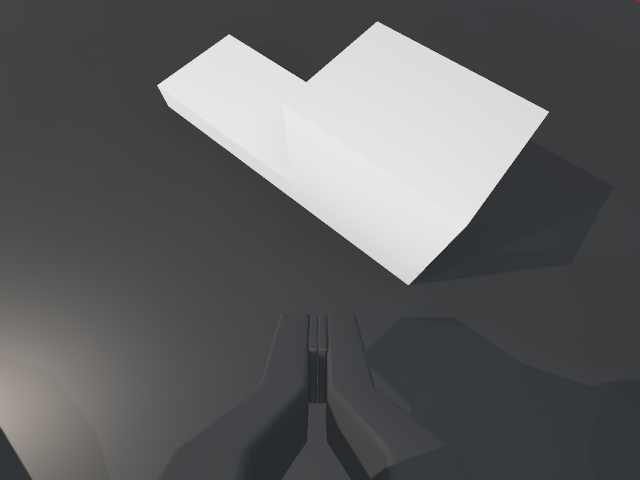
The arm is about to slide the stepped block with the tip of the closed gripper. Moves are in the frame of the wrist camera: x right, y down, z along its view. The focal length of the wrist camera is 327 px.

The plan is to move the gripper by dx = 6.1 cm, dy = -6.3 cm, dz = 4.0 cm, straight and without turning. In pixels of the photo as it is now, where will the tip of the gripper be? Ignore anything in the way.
(460, 166)

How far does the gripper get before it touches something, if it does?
About 3.4 cm

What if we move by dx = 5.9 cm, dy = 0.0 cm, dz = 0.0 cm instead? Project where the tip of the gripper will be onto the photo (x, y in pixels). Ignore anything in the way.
(506, 340)
